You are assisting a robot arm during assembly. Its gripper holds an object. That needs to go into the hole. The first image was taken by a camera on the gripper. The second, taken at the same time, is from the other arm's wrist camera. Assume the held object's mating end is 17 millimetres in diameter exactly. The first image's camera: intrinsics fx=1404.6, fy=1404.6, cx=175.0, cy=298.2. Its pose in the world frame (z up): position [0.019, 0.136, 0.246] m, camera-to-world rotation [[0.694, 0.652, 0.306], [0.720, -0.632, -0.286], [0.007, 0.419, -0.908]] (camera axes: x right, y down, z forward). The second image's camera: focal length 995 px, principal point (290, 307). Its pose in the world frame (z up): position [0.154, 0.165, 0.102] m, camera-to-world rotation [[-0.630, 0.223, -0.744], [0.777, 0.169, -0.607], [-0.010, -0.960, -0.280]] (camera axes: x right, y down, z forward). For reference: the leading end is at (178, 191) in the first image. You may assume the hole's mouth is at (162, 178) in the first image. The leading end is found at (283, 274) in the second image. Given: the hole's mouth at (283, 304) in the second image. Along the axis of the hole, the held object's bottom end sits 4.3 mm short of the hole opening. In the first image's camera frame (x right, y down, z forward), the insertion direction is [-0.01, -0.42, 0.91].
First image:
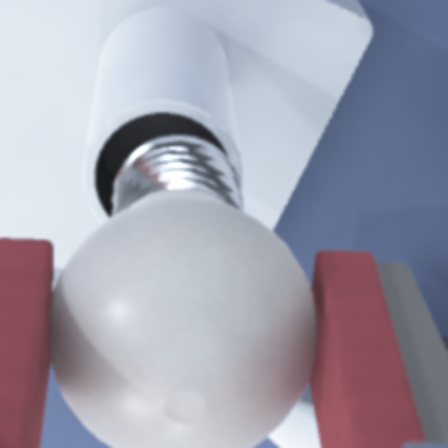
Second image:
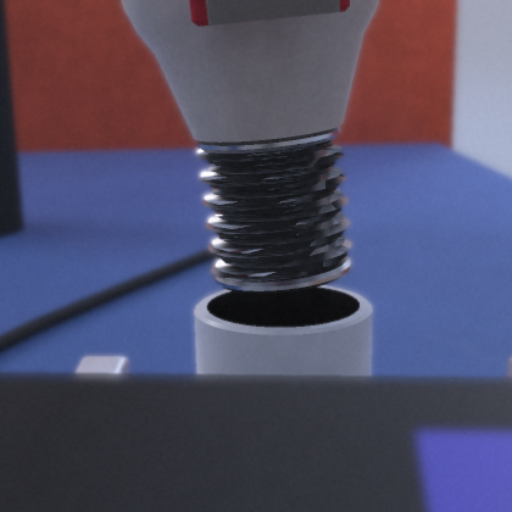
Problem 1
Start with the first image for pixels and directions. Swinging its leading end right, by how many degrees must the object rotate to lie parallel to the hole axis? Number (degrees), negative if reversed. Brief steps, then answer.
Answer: Leading end at (178, 191)
50 mm back along its center line: (184, 405)
If it were straight, that would be at (182, 367)
The difference has a component of 1.5 px right
At about 10.02 px/mm, that's 1.5 / 10.02 = 0.1 mm
Its rear end leans asin(0.1 / 50) = 0° that way
Final answer: 0

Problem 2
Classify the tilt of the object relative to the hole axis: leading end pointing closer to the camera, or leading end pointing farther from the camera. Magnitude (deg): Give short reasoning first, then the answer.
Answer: Leading end at (178, 191)
50 mm back along its center line: (184, 405)
If it were straight, that would be at (182, 367)
The difference has a component of 39.3 px farther from the camera
At about 8.84 px/mm, that's 39.3 / 8.84 = 4.4 mm
Its rear end leans asin(4.4 / 50) = 5° that way, so its leading end points closer to the camera
Final answer: Closer, 5°

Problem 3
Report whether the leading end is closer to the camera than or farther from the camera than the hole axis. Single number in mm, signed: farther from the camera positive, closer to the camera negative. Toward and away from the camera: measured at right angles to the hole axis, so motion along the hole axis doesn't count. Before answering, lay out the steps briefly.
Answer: The first image: leading end at (178, 191), hole at (162, 178)
The second image: leading end at (283, 274), hole at (283, 304)
Let g be the gap along the axis, d the offset away from the first image's camera, and s the offset to the right in the first image
s ≈ 2.0 mm
In the first image it looks 1.6 mm out along the axis: 0.34 g + 0.94 d - 0.01 s = 1.6
In the second image it looks 3.5 mm out along the axis: 0.96 g - 0.03 d - 0.27 s = 3.5
Solving: g = 4.2 mm, d = 0.2 mm
Final answer: 0.2

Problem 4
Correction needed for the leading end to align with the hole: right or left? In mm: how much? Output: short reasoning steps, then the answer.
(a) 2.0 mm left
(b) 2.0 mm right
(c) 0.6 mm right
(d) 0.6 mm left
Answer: Leading end at (178, 191), hole at (162, 178)
Gap along the axis ≈ 4.3 mm
Pushed straight in, it lands at (177, 180)
Its miss has a component of 15.0 px right
Scale that way ≈ 7.46 px/mm
Offset = 15.0 / 7.46 = 2.0 mm
Final answer: a
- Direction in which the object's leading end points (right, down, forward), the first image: [-0.01, -0.50, 0.87]
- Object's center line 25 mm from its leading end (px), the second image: (260, 57)
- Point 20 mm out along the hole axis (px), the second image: (281, 138)
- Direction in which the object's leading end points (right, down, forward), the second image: [0.10, 0.95, 0.29]
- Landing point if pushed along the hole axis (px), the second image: (283, 309)
